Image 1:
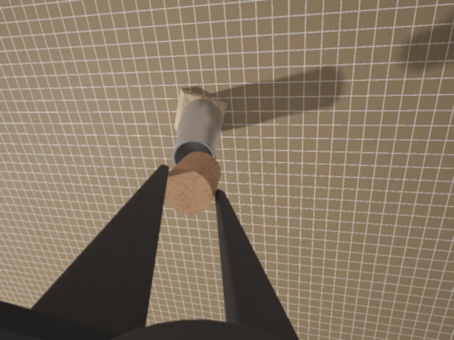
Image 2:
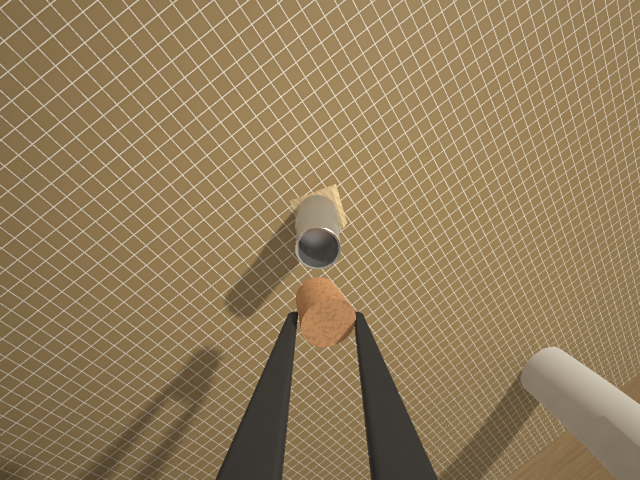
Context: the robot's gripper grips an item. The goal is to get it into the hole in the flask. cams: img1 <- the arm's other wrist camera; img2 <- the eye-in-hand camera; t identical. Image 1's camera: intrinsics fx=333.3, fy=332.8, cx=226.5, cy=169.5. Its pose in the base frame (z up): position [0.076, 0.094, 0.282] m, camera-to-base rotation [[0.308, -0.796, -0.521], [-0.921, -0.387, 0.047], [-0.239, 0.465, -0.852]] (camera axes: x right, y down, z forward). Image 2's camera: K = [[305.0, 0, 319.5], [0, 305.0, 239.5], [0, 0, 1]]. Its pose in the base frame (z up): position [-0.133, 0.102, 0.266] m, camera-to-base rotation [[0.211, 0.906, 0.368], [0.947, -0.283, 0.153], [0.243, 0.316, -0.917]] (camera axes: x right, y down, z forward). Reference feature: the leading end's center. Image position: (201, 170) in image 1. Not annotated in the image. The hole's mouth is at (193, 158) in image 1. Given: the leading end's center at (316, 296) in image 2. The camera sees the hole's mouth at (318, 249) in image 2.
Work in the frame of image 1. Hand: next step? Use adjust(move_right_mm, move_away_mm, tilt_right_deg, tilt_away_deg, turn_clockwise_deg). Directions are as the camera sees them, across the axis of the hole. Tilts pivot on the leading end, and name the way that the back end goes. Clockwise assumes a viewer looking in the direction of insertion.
adjust(-6.1, 13.5, 13, 2, 0)
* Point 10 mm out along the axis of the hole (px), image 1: (192, 165)
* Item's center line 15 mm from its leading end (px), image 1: (193, 181)
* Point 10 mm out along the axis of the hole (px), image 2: (318, 255)
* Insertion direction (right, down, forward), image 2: [-0.02, -0.39, 0.92]
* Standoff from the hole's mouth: 35.2 mm
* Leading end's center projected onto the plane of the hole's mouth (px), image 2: (316, 268)
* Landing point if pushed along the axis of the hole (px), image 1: (204, 144)
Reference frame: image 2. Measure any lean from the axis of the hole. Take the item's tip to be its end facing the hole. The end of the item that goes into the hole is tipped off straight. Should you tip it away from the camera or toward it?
toward
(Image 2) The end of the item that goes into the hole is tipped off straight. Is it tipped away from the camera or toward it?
away
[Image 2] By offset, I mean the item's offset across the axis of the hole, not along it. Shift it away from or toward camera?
Toward
